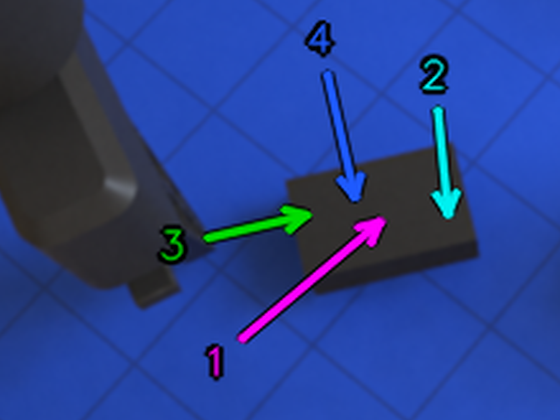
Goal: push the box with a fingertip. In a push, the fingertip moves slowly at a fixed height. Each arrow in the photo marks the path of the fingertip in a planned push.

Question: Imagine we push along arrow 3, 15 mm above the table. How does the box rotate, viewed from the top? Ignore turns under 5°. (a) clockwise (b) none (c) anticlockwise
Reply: b
